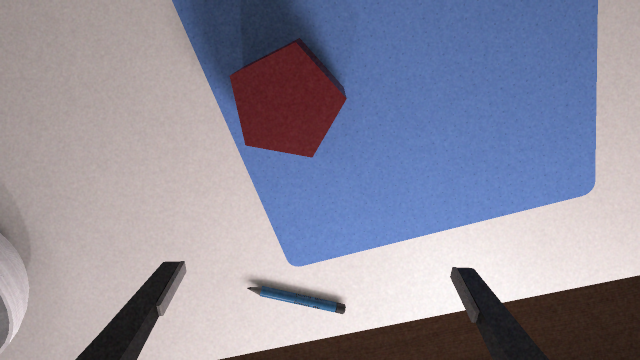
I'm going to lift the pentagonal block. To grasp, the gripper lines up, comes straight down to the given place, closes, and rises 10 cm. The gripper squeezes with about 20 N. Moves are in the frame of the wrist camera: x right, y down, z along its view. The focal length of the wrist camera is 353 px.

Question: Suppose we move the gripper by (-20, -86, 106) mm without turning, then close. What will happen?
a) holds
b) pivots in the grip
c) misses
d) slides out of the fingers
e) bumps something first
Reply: a

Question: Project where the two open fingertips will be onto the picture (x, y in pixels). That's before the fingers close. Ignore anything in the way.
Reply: (216, 98) and (362, 101)

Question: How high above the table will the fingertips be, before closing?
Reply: 22 mm
